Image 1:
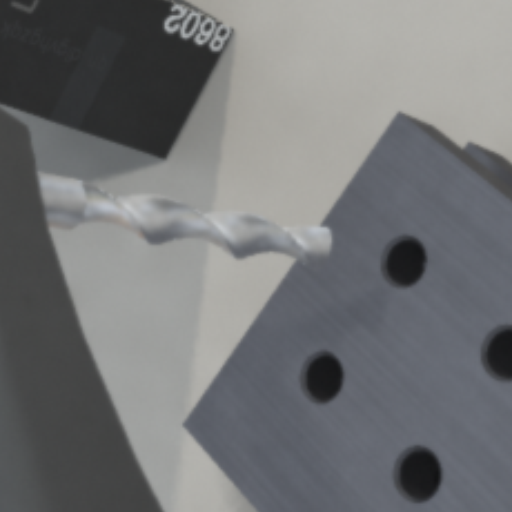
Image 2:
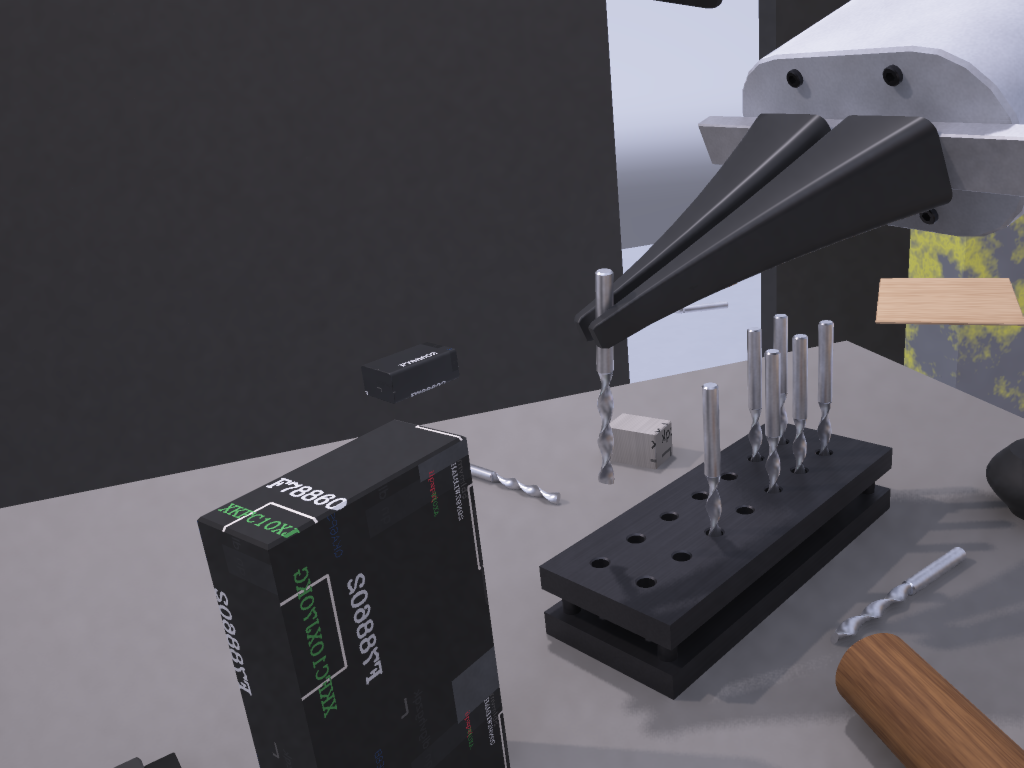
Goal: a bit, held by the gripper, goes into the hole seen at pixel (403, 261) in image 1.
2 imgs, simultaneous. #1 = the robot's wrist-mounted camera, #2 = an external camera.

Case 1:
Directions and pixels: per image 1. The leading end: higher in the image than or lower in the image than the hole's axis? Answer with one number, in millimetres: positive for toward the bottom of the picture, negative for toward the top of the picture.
+1.3
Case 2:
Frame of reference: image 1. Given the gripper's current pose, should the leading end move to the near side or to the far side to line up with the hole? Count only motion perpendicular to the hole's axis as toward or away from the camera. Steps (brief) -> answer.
Image 1: leading end at (321, 250), hole at (403, 261)
Image 2: leading end at (606, 482), hole at (600, 562)
Let g be the gap along the axis, d the offset away from image 1's camera, and s the offset downward in image 1
s ≈ 1.3 mm
In image 1 it looks 7.4 mm out along the axis: 0.55 g + 0.83 d - 0.01 s = 7.4
In image 2 it looks 20.7 mm out along the axis: 0.85 g - 0.49 d - 0.2 s = 20.7
Solving: g = 21.6 mm, d = -5.4 mm
Final answer: far side
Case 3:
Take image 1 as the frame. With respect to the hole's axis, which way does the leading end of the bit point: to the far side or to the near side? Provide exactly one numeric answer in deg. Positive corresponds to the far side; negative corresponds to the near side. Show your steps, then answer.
If it were straight, the bit would be seen about 36° from end-on
It's seen about 40° from end-on
Its back end leans 40 - 36 = 4° to the far side, so its leading end points to the near side
Final answer: -4
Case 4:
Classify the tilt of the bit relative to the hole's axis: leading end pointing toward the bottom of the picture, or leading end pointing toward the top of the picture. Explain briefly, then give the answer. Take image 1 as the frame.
Leading end at (321, 250)
30 mm back along its center line: (90, 208)
If it were straight, that would be at (111, 184)
The difference has a component of 29.4 px toward the bottom of the picture
At about 12.14 px/mm, that's 29.4 / 12.14 = 2.4 mm
Its back end leans asin(2.4 / 30) = 5° that way, so its leading end points toward the top of the picture
Final answer: up
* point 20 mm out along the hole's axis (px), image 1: (291, 225)
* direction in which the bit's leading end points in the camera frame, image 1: [0.75, 0.18, 0.64]
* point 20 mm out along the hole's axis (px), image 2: (594, 496)
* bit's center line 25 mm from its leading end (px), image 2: (605, 397)
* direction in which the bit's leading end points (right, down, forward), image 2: [0.05, 0.91, 0.42]
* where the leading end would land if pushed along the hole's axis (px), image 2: (611, 552)
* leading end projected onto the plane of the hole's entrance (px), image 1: (443, 287)
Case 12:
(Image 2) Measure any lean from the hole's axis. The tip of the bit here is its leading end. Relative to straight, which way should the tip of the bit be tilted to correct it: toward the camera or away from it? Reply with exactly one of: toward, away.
toward
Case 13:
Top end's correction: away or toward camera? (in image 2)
away
